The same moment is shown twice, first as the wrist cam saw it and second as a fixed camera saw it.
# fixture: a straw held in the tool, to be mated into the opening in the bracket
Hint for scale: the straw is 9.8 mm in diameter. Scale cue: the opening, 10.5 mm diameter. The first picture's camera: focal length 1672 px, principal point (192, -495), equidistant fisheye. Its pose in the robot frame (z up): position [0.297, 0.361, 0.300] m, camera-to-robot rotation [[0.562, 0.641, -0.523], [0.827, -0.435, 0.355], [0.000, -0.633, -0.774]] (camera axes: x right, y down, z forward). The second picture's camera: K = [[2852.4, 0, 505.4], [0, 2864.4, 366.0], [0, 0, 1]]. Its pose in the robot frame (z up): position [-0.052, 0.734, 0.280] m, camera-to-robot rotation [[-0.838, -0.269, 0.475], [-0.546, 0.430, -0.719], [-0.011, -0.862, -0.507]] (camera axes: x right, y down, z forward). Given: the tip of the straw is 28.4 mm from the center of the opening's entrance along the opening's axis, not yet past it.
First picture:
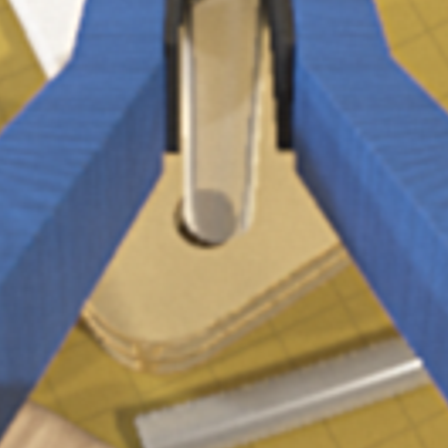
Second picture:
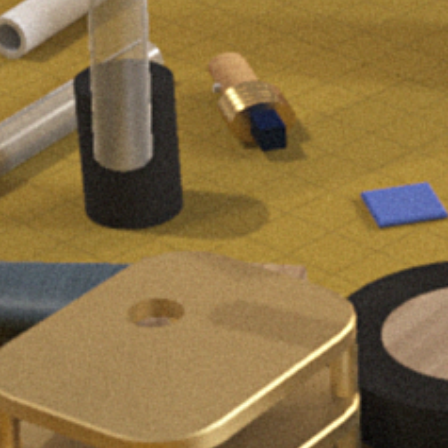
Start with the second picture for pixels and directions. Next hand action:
Swing the straw's tail end 2.3° to the left and 8.7° away from the viewer, pivoting on its tip. Shift the straw 3.2 mm to the right and 5.8 mm toward the viewer. Then guide it straight in.
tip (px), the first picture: (219, 212)
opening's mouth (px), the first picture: (206, 218)
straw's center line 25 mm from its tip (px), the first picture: (221, 136)
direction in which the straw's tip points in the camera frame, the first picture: [0.00, 0.75, 0.67]
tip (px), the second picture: (123, 154)
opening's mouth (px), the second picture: (155, 312)
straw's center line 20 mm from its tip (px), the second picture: (119, 56)
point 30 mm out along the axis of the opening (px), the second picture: (142, 159)
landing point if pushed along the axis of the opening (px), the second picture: (135, 298)
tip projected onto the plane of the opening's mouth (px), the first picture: (216, 256)
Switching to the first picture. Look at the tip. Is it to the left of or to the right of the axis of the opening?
right
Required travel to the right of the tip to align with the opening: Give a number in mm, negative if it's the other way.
-1.7
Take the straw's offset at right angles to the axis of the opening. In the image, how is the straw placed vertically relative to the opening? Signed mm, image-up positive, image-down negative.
-6.4 mm
